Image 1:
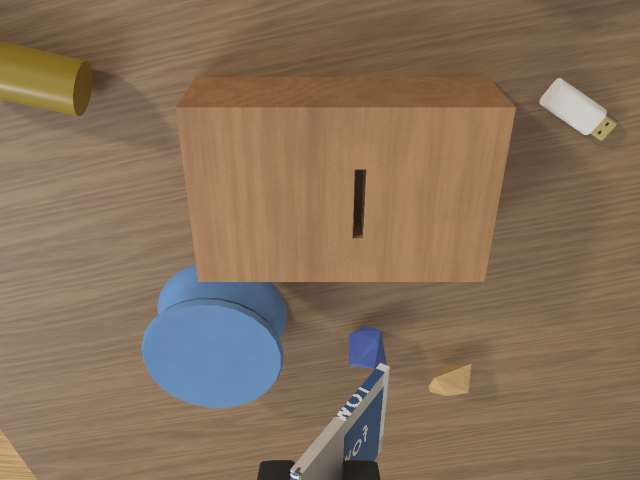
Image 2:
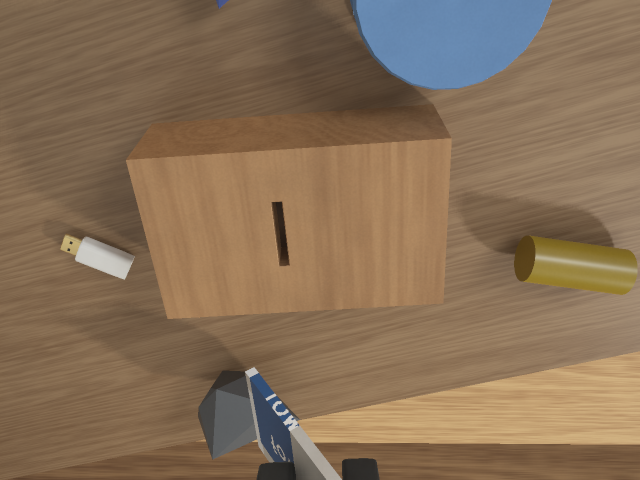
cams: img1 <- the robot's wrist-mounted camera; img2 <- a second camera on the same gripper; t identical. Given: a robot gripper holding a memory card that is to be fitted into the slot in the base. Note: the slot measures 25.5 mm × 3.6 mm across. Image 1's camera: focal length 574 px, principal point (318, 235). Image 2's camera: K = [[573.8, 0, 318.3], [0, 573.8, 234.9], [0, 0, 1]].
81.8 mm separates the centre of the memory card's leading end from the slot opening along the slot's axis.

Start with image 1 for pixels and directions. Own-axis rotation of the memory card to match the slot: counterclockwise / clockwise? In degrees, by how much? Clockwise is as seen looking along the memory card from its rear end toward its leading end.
0°
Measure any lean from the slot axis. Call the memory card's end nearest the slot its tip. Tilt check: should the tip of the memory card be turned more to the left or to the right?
left
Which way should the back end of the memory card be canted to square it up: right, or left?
It should be canted right.
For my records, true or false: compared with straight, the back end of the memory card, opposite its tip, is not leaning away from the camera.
True
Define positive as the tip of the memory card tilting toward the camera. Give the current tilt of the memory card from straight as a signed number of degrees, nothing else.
-9
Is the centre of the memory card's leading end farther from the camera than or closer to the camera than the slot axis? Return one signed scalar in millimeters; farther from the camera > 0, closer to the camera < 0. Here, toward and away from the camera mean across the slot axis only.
5.7
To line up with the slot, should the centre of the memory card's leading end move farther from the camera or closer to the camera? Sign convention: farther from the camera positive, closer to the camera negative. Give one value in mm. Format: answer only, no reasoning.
-5.7
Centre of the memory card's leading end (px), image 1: (381, 407)
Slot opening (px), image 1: (359, 205)
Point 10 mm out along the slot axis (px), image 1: (361, 220)
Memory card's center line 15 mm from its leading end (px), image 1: (345, 454)
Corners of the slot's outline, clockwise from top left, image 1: (355, 169), (366, 169), (363, 238), (352, 238)
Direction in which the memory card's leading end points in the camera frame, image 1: [0.55, -0.39, 0.74]
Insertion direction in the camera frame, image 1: [0.00, -0.51, 0.86]
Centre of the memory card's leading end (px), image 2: (256, 408)
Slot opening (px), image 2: (280, 235)
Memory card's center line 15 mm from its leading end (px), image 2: (292, 458)
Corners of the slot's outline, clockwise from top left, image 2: (271, 202), (281, 201), (289, 265), (279, 266)
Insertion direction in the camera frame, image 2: [0.00, -0.51, 0.86]
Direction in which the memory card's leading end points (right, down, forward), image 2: [-0.55, -0.44, 0.71]
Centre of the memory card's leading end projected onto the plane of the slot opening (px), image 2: (278, 220)
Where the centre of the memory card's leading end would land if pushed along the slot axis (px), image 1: (358, 220)
